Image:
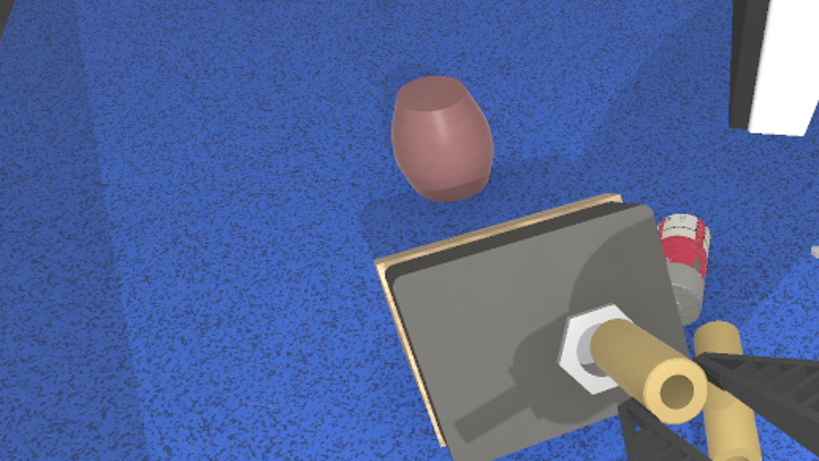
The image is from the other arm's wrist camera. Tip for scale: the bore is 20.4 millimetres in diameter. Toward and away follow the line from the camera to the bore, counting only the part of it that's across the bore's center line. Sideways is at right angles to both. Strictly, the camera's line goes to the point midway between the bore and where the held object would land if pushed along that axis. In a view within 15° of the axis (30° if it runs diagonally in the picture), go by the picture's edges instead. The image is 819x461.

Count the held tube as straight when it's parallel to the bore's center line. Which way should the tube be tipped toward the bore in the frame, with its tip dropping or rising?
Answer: dropping
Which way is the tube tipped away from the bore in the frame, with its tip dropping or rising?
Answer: rising
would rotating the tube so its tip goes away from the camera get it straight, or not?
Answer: no
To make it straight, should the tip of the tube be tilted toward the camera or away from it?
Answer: The tip should be tilted 2° toward the camera.
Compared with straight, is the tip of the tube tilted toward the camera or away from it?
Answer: The tip is tilted 2° away from the camera.
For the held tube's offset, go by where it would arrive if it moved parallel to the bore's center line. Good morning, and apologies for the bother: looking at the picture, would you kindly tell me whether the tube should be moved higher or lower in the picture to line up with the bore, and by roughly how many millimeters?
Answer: Lower, by 3.8 mm
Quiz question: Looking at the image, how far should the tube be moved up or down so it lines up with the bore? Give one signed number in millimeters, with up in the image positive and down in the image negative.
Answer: -3.8 mm
